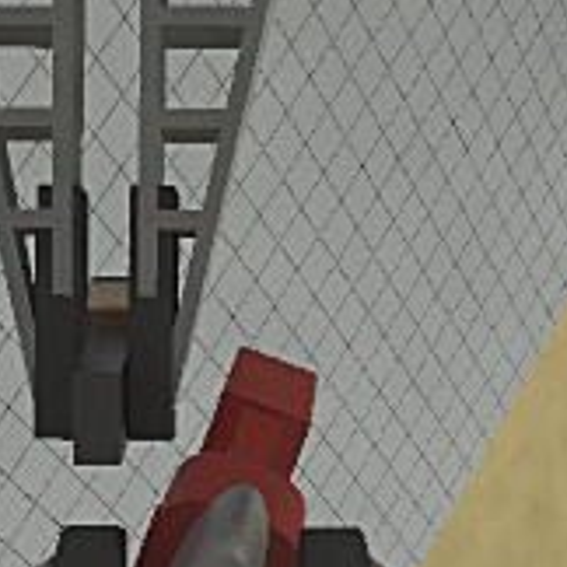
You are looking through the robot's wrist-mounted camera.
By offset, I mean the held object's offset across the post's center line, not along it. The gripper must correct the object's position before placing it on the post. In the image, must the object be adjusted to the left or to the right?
To the left

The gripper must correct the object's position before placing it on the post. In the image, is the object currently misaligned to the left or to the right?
To the right

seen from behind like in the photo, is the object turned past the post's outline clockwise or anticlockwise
clockwise

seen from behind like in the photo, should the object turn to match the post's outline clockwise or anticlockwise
anticlockwise

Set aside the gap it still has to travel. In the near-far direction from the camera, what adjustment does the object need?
Move it farther from the camera.

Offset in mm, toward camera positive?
5.5 mm

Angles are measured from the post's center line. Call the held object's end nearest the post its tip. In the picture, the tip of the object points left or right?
right

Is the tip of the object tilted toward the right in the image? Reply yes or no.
yes
